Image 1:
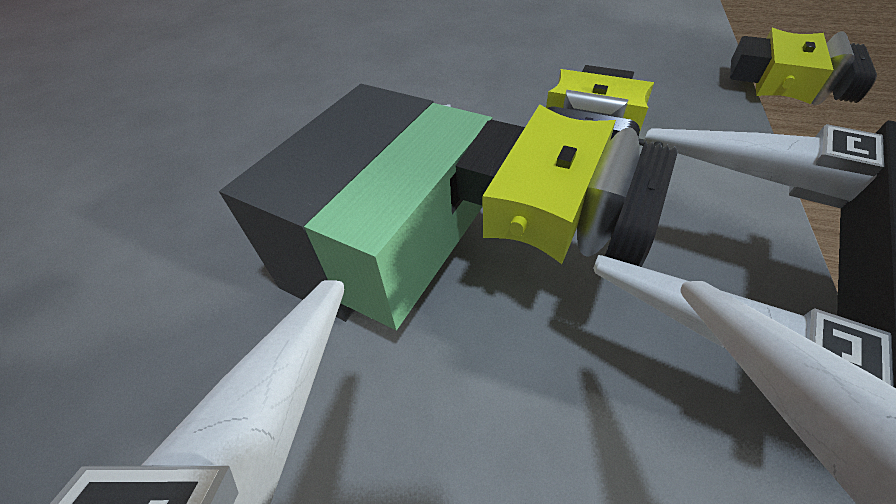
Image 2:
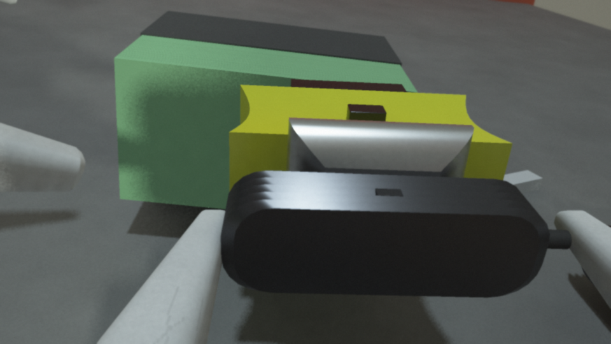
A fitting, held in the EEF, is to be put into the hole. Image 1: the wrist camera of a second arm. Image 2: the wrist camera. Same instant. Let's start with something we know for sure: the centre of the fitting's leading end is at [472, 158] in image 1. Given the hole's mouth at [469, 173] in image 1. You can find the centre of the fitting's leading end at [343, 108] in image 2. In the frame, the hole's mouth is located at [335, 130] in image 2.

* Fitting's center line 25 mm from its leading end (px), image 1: [530, 173]
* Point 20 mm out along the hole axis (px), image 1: [513, 186]
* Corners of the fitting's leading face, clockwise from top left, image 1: [487, 120], [487, 152], [458, 196], [455, 165]
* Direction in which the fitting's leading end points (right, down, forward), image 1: [-0.89, -0.32, 0.34]
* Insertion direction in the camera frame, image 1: [-0.87, -0.33, 0.35]
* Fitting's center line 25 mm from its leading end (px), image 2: [353, 142]
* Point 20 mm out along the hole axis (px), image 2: [340, 159]
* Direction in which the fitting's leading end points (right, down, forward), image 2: [-0.04, -0.45, 0.89]
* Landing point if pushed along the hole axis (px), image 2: [343, 107]
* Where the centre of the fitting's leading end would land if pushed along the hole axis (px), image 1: [470, 157]

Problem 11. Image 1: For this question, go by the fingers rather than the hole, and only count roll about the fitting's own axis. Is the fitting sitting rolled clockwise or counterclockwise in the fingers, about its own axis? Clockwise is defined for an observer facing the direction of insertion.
Clockwise

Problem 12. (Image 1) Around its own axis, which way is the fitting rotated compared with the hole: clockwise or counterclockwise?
Counterclockwise

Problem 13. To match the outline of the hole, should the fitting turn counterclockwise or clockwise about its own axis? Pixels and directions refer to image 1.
Clockwise

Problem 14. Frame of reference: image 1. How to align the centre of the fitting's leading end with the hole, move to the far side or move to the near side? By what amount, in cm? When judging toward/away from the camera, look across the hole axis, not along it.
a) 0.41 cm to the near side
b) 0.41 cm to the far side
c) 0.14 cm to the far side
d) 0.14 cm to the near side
b

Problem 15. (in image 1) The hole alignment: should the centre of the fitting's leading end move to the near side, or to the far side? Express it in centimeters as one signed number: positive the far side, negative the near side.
0.41

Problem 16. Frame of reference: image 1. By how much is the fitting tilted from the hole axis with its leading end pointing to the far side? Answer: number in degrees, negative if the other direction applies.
-1.1

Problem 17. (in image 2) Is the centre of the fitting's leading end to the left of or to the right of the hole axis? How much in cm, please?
Right, 0.36 cm

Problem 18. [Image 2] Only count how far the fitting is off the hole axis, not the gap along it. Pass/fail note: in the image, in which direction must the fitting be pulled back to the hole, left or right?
Left
